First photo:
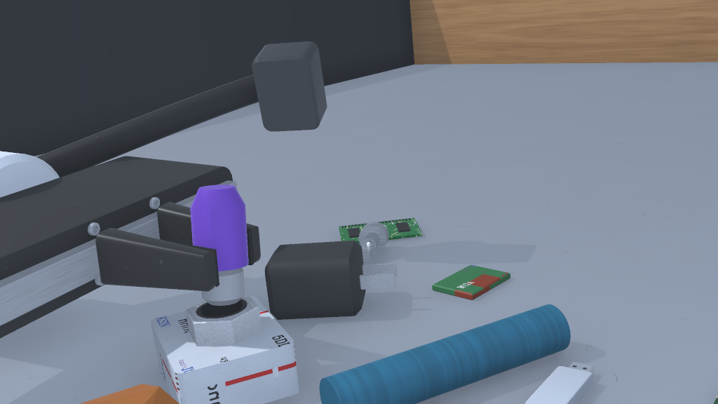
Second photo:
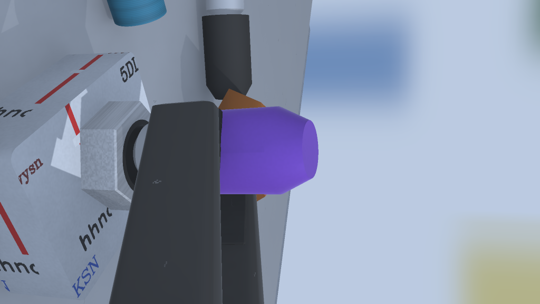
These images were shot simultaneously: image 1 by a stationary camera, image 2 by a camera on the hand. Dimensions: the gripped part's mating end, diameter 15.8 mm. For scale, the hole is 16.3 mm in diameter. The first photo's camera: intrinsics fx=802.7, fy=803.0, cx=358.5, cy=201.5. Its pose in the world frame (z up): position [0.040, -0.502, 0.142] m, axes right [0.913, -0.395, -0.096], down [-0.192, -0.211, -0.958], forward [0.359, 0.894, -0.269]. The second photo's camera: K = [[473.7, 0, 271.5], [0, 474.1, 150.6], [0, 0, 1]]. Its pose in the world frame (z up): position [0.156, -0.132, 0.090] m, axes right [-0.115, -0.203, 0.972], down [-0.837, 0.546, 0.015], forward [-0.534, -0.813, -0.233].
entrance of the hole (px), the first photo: (221, 307)
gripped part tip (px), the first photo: (223, 301)
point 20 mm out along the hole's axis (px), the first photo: (214, 257)
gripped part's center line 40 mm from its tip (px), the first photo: (217, 195)
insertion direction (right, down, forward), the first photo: [0.10, 0.96, 0.27]
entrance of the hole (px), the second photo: (142, 156)
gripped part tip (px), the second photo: (146, 154)
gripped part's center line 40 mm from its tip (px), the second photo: (297, 149)
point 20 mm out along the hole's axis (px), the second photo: (215, 157)
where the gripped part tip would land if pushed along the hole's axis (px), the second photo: (139, 154)
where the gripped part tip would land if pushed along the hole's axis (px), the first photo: (224, 306)
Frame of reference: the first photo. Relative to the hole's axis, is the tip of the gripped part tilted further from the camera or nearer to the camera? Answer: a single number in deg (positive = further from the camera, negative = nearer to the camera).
-5.7
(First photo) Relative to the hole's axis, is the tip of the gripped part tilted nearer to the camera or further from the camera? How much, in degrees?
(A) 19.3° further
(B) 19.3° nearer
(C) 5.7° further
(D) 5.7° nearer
D
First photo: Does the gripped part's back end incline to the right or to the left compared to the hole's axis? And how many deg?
right, 4.9°
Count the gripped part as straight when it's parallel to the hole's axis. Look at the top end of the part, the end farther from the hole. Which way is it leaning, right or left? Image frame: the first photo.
Right
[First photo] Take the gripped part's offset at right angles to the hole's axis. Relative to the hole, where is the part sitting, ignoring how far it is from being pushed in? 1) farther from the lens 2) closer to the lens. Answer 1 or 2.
1
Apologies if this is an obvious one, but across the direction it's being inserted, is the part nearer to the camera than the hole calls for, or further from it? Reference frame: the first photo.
further
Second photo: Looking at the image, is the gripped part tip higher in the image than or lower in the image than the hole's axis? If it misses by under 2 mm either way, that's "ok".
ok
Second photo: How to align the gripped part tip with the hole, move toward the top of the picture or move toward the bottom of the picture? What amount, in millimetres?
down, 0.6 mm
